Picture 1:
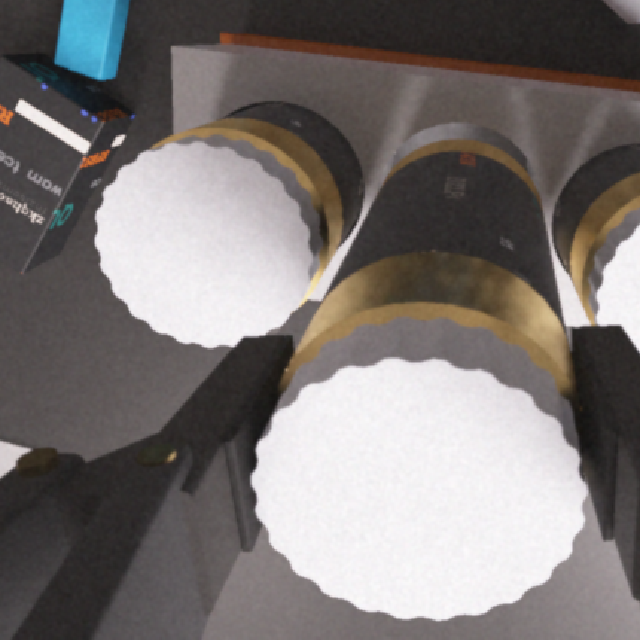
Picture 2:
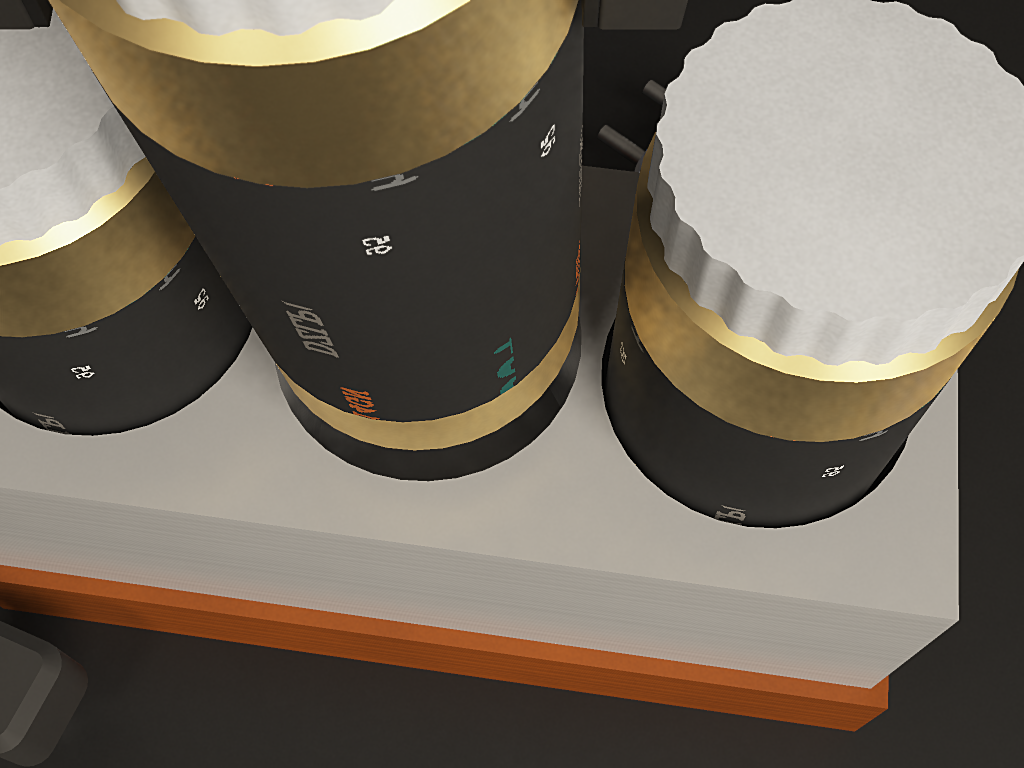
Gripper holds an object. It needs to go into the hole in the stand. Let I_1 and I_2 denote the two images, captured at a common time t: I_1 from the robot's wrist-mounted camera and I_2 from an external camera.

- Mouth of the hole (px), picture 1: (459, 206)
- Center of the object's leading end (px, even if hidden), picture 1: (459, 220)
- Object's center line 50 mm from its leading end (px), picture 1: (449, 289)
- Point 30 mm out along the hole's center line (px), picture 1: (458, 231)
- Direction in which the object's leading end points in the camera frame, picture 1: [0.03, -0.41, 0.91]
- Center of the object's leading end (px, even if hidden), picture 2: (423, 304)
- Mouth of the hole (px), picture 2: (428, 336)
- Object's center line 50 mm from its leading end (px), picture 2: (381, 152)
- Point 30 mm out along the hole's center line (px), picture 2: (416, 249)
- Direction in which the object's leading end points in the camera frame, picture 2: [0.05, 0.34, 0.94]
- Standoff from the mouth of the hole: 14 mm
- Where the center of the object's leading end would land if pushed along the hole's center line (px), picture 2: (428, 341)
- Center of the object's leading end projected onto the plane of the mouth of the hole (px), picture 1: (459, 209)

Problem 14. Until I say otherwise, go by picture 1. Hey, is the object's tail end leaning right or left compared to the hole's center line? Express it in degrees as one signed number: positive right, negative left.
-2

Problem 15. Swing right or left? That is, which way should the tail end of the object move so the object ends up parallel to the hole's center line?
Right

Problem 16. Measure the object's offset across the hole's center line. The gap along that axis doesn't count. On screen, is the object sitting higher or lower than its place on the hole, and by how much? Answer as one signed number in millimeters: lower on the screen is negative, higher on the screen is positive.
-1 mm

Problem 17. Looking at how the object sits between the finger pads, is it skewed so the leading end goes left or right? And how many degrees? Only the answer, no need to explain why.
Right, 3 degrees

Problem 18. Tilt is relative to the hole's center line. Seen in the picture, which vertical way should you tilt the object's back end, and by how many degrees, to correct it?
Up, 5°

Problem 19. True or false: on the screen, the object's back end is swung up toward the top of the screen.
False

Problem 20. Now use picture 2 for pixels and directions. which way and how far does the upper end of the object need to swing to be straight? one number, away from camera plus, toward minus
+5°

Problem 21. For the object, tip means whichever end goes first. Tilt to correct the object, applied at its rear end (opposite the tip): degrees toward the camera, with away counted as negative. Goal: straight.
-5°
